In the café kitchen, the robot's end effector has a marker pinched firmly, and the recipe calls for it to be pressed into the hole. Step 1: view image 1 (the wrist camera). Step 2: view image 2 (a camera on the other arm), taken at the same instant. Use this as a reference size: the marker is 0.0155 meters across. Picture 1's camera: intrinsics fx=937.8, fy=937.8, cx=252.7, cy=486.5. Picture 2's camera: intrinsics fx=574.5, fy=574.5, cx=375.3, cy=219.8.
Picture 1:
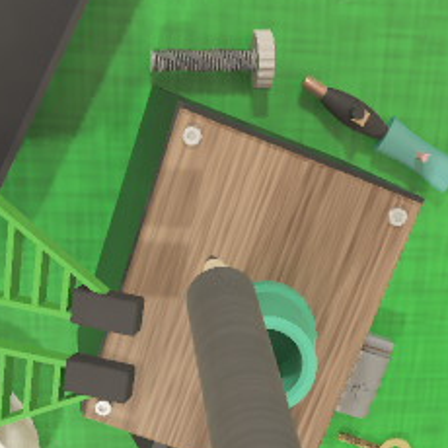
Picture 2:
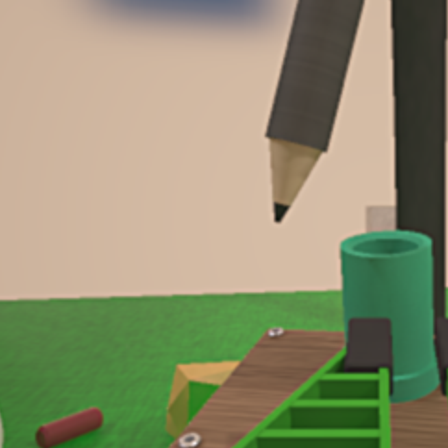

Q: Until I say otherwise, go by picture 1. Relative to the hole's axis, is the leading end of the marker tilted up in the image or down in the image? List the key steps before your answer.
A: Leading end at [211, 258]
50 mm back along its center line: [239, 375]
If it were straight, that would be at [200, 298]
The difference has a component of 81.1 px down in the image
At about 5.19 px/mm, that's 81.1 / 5.19 = 15.6 mm
Its back end leans asin(15.6 / 50) = 18° that way, so its leading end points up in the image
Answer: Up

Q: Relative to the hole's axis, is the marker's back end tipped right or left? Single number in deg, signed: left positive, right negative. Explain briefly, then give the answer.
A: Leading end at [211, 258]
50 mm back along its center line: [239, 375]
If it were straight, that would be at [200, 298]
The difference has a component of 36.8 px right
At about 5.26 px/mm, that's 36.8 / 5.26 = 7.0 mm
Its back end leans asin(7.0 / 50) = 8° that way, so its leading end points left
Answer: -8

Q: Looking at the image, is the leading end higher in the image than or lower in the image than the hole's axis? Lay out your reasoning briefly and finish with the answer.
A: Leading end at [211, 258], hole at [267, 365]
Gap along the axis ≈ 11.6 mm
Pushed straight in, it lands at [213, 251]
Its miss has a component of 114.4 px up in the image
Scale that way ≈ 3.96 px/mm
Offset = 114.4 / 3.96 = 28.9 mm
Answer: Higher

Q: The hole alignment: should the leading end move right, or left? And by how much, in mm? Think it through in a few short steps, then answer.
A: Leading end at [211, 258], hole at [267, 365]
Gap along the axis ≈ 11.6 mm
Pushed straight in, it lands at [213, 251]
Its miss has a component of 52.8 px left
Scale that way ≈ 3.97 px/mm
Offset = 52.8 / 3.97 = 13.3 mm
Answer: Right, 13.3 mm
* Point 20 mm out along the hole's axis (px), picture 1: [268, 387]
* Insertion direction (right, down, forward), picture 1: [0.00, -0.38, 0.93]
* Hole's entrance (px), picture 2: [385, 242]
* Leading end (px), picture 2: [277, 222]
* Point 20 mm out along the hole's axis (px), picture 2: [382, 171]
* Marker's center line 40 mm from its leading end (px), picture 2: [316, 61]
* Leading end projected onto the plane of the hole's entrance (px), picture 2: [281, 267]
